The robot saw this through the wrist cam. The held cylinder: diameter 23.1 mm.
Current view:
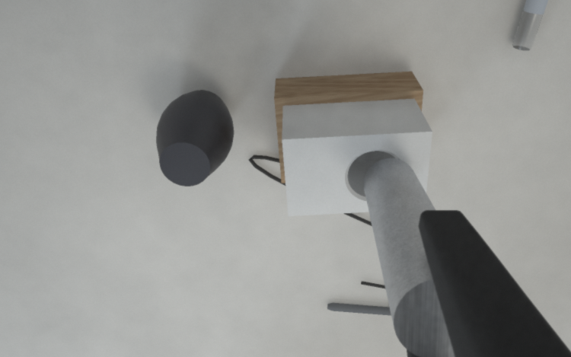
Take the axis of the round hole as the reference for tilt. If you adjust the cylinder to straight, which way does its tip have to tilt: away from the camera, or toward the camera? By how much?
Toward the camera, 14 degrees
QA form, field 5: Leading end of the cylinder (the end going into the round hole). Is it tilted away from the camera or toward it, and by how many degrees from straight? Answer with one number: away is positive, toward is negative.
14°
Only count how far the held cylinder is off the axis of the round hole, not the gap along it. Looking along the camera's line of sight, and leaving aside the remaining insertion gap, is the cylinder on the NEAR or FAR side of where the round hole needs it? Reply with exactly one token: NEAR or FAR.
FAR
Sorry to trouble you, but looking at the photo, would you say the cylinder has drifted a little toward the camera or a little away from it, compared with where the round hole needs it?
away
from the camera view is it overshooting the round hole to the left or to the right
to the right
